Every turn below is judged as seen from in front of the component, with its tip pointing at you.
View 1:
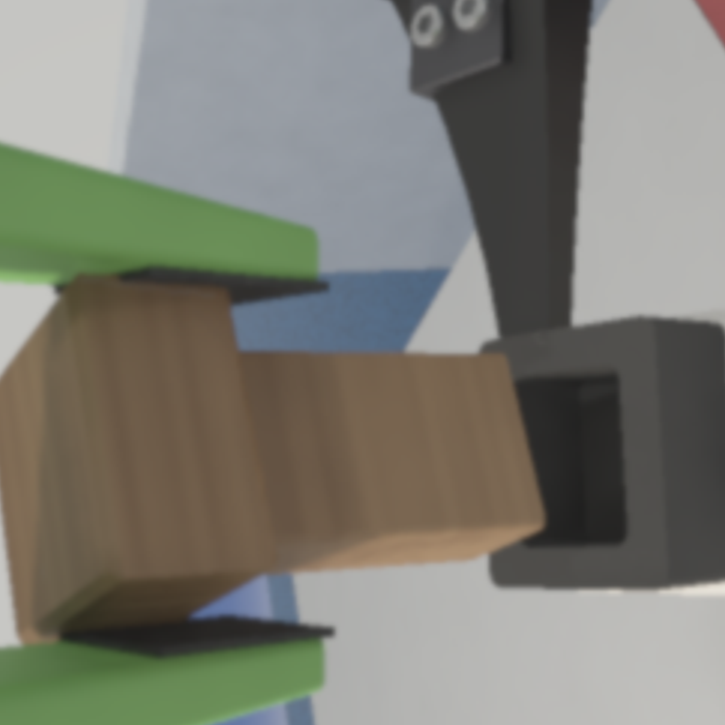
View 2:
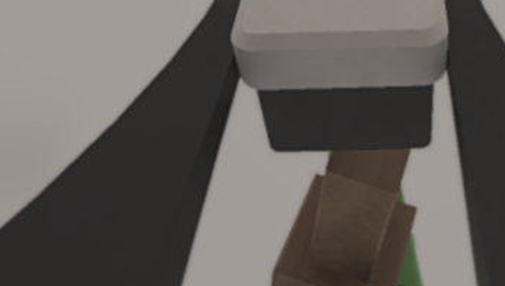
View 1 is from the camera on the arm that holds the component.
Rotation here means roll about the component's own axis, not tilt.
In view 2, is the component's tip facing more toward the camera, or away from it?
toward
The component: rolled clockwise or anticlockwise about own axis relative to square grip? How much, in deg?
clockwise, 18°
